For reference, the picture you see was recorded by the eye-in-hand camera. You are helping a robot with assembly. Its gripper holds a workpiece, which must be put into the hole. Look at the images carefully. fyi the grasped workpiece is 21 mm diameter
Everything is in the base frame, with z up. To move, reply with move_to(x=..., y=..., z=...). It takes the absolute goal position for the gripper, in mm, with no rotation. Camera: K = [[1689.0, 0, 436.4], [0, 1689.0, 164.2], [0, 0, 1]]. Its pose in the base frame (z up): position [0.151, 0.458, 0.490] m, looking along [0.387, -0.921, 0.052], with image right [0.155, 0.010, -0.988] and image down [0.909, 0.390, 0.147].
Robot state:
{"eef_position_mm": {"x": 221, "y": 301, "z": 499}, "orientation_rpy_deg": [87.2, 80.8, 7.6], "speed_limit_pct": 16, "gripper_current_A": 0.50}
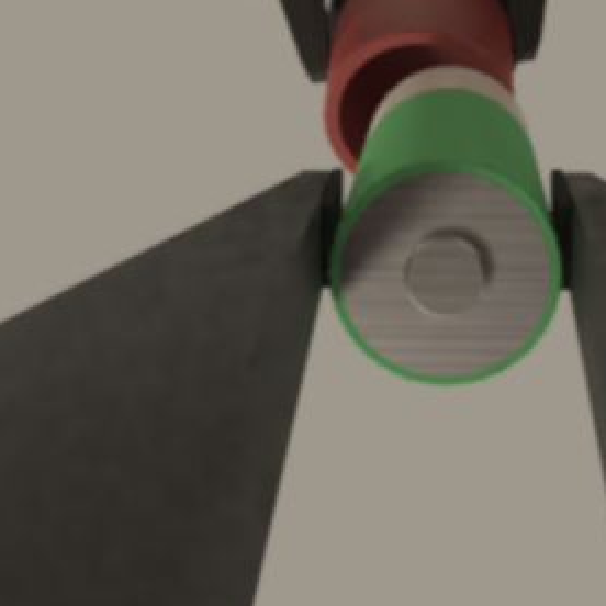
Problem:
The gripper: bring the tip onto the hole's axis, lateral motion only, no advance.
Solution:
move_to(x=220, y=301, z=503)
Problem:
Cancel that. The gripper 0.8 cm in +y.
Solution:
move_to(x=221, y=309, z=499)
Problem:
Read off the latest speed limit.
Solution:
16%
